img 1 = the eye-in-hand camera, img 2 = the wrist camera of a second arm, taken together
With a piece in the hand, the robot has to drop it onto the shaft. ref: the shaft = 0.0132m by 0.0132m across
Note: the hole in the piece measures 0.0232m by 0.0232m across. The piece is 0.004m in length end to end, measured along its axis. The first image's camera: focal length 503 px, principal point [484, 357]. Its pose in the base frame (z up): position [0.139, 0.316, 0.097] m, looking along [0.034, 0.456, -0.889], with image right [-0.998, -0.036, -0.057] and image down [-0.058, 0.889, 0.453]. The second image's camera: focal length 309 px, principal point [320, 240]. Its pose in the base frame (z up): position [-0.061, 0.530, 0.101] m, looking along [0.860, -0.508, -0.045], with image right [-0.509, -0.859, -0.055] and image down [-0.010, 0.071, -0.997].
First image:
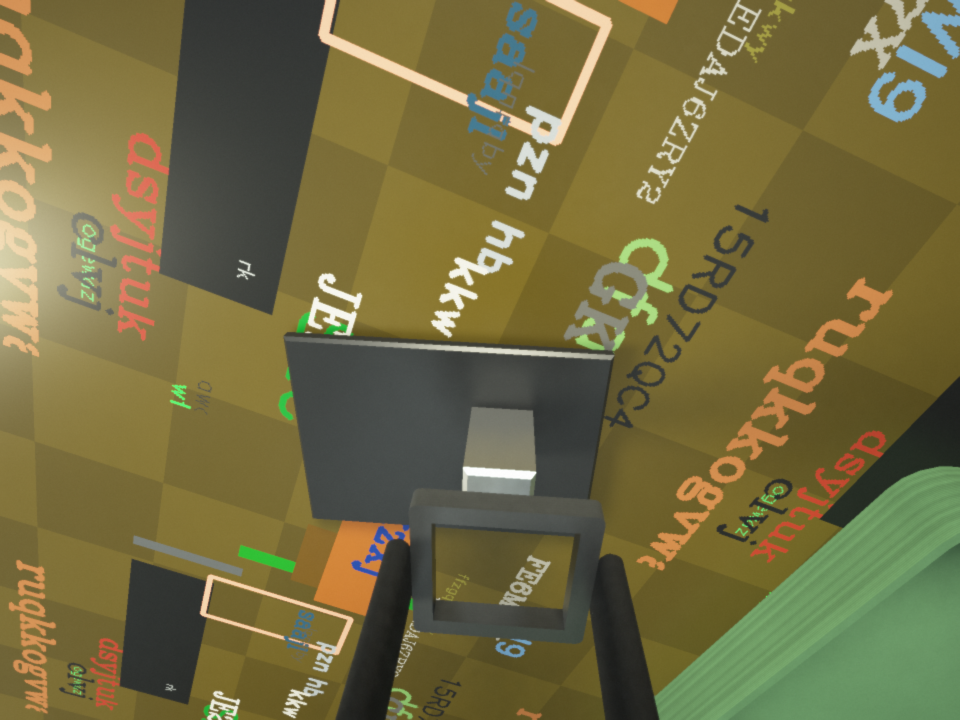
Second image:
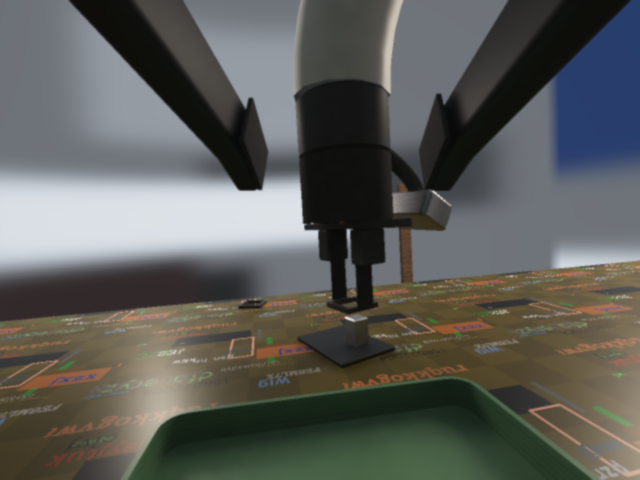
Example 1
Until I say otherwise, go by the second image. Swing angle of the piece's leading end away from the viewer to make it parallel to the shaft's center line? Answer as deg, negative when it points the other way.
0
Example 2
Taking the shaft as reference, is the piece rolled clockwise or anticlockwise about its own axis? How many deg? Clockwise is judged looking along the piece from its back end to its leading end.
0°
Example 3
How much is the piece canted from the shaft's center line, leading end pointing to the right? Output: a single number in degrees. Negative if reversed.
0
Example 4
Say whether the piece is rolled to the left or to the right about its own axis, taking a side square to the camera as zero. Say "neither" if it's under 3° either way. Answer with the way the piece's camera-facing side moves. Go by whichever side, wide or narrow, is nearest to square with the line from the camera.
Right
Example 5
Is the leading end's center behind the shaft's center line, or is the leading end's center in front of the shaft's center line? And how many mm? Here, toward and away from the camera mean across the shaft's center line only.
In front, 3.8 mm
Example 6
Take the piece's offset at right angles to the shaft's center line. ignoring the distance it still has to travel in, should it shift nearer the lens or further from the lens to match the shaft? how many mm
further from the lens, 3.8 mm
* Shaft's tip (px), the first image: [497, 501]
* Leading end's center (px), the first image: [502, 559]
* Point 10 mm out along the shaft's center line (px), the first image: [495, 543]
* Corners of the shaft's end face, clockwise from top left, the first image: [467, 474], [530, 478], [526, 525], [466, 521]
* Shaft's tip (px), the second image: [356, 317]
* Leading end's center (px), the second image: [352, 307]
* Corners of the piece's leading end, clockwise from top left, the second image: [325, 306], [355, 300], [379, 307], [347, 314]
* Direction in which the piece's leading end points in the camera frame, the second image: [0.06, 1.00, 0.04]
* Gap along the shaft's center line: 9.3 mm
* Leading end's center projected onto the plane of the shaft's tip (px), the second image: [352, 318]
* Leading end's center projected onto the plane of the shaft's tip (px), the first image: [503, 519]
